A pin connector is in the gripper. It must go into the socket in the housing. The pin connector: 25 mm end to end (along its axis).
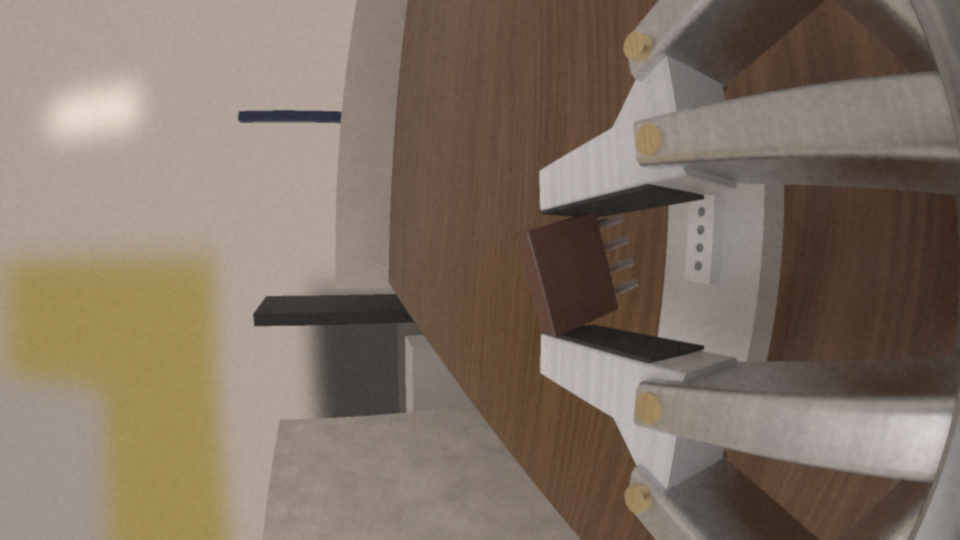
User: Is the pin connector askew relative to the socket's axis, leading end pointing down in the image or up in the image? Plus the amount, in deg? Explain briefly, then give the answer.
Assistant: Leading end at (628, 250)
20 mm back along its center line: (557, 277)
If it were straight, that would be at (555, 248)
The difference has a component of 28.6 px down in the image
At about 4.96 px/mm, that's 28.6 / 4.96 = 5.8 mm
Its rear end leans asin(5.8 / 20) = 17° that way, so its leading end points up in the image
=> 17 deg up
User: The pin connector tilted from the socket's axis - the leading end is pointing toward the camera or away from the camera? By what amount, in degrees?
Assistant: 1 deg toward
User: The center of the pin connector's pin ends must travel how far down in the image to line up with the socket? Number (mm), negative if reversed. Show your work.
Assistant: Leading end at (628, 250), socket at (699, 238)
Gap along the axis ≈ 30.1 mm
Pushed straight in, it lands at (703, 252)
Its miss has a component of 13.9 px down in the image
Scale that way ≈ 3.6 px/mm
Offset = 13.9 / 3.6 = 3.9 mm
=> -3.9
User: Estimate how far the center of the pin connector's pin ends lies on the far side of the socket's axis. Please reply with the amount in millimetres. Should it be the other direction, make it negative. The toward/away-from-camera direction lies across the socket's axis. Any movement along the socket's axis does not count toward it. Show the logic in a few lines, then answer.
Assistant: Leading end at (628, 250), socket at (699, 238)
Gap along the axis ≈ 30.1 mm
Pushed straight in, it lands at (703, 252)
Its miss has a component of 4.7 px toward the camera
Scale that way ≈ 2.76 px/mm
Offset = 4.7 / 2.76 = 1.7 mm
=> -1.7
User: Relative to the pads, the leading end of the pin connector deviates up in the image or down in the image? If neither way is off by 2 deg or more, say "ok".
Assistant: up
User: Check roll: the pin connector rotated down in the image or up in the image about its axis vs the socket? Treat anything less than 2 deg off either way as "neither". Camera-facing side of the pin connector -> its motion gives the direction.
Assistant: up
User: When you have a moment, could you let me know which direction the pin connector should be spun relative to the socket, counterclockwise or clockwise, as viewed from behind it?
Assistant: Clockwise
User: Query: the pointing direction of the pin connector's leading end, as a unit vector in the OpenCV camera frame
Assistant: [0.91, -0.29, 0.30]
